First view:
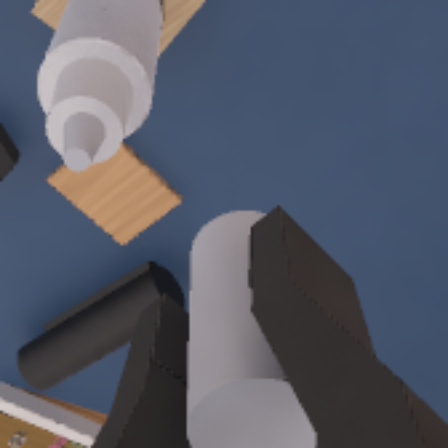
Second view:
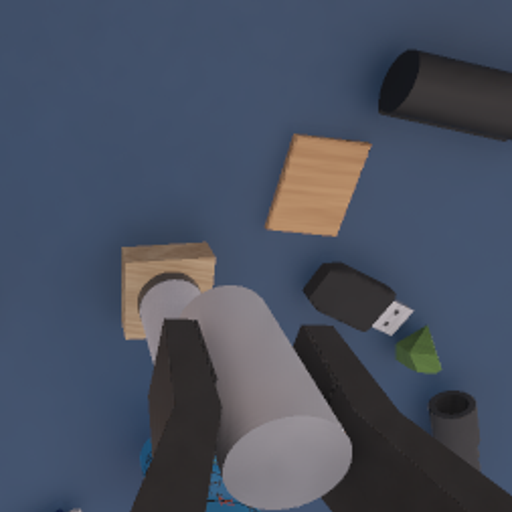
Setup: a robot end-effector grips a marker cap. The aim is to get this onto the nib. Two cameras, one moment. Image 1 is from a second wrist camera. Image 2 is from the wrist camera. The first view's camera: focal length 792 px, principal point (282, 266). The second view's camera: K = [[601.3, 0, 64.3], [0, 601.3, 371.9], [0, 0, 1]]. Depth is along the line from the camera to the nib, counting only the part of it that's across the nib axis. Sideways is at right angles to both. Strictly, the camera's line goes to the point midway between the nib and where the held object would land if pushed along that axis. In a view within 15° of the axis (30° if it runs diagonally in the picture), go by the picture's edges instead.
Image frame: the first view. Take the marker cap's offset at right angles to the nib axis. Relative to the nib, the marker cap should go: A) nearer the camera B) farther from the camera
A
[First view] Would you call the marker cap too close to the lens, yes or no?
No
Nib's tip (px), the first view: (76, 159)
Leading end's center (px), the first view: (244, 254)
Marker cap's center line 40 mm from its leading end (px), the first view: (255, 416)
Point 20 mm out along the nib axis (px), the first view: (58, 226)
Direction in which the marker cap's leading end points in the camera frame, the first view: [-0.08, -0.59, 0.80]
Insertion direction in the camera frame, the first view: [-0.07, -0.60, 0.80]
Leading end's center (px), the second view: (222, 326)
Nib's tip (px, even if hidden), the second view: (222, 444)
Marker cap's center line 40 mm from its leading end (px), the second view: (281, 455)
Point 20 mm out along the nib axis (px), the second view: (244, 505)
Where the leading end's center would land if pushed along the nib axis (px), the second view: (221, 324)
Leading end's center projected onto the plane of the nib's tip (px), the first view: (244, 251)
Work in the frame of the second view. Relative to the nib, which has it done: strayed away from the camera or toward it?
toward
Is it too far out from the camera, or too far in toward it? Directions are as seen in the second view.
Too far in toward the camera, 32.8 mm.
